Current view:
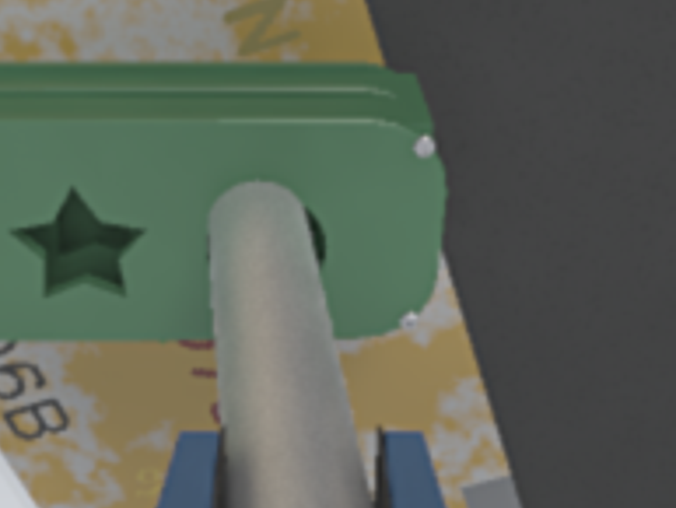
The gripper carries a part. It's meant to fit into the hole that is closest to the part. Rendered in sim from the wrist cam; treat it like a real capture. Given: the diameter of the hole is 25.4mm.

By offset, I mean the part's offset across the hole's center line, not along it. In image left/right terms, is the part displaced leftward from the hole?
Yes
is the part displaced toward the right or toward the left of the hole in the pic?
toward the left
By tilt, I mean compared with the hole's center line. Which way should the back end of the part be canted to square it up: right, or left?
It should be canted left.
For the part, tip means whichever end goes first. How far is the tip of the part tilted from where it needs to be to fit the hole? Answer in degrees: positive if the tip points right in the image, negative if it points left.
-5°
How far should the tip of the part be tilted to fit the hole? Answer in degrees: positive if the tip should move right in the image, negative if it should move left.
+5°
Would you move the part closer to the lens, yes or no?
No
